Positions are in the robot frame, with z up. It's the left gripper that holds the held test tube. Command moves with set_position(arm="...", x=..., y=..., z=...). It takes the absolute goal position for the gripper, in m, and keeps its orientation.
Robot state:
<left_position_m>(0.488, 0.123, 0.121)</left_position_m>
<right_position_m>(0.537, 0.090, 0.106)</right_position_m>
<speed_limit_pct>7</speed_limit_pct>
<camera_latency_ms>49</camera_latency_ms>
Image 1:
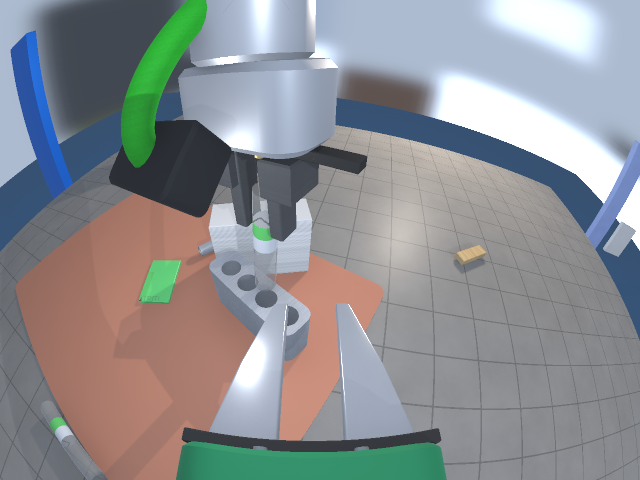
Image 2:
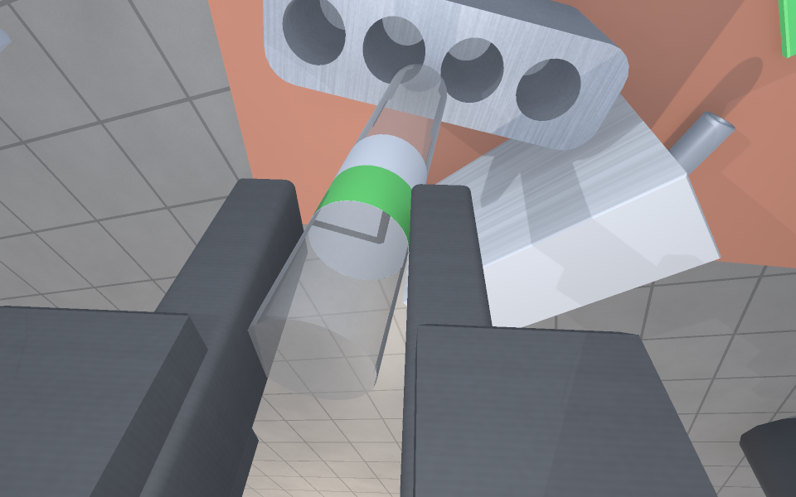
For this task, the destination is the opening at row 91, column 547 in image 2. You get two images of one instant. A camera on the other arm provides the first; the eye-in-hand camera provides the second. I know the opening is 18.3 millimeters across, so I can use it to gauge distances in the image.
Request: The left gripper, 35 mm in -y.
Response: set_position(arm="left", x=0.488, y=0.088, z=0.121)
